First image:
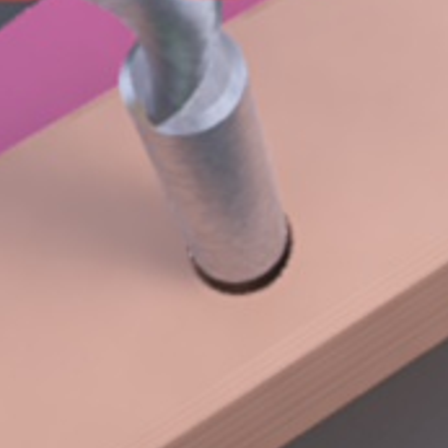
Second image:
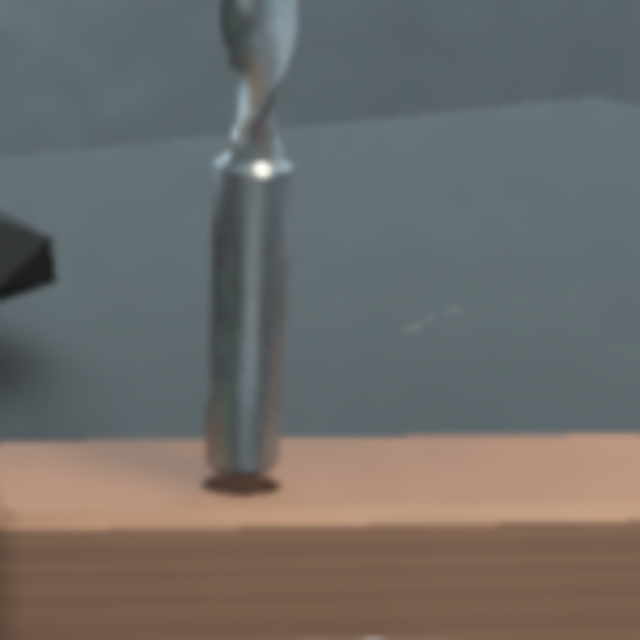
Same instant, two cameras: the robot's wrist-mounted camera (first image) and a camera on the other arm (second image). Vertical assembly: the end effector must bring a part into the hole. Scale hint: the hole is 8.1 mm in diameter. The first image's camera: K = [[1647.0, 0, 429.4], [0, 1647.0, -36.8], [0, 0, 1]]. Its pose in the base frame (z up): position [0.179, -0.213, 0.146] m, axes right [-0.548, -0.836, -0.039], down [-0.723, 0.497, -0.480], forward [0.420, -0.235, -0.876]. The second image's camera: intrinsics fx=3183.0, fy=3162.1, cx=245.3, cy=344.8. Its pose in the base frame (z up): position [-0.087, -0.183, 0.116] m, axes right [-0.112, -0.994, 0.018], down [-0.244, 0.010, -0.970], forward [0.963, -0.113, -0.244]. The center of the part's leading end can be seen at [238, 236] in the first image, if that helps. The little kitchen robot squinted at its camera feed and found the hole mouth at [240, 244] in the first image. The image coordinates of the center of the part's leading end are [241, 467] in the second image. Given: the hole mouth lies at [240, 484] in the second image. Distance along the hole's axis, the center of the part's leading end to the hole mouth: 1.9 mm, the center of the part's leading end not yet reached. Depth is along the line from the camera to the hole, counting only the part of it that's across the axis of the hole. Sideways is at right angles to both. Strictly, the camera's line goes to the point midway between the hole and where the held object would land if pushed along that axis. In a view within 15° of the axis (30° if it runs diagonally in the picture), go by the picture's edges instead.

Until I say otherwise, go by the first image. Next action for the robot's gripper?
Swing the part's top 2 degrees farther from the camera, pivoting on its leading end. Then slide it straight in.
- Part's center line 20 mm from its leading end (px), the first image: [207, 146]
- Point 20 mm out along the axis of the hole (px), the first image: [200, 148]
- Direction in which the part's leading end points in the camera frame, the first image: [0.00, 0.45, 0.89]
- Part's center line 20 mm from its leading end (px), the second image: [248, 281]
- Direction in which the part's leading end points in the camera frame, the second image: [-0.04, 0.96, 0.29]
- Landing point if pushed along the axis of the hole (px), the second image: [241, 484]
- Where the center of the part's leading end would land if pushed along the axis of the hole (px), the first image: [241, 244]

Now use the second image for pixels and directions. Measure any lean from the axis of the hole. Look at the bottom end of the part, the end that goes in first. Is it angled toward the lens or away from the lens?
away

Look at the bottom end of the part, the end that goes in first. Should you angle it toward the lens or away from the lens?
toward
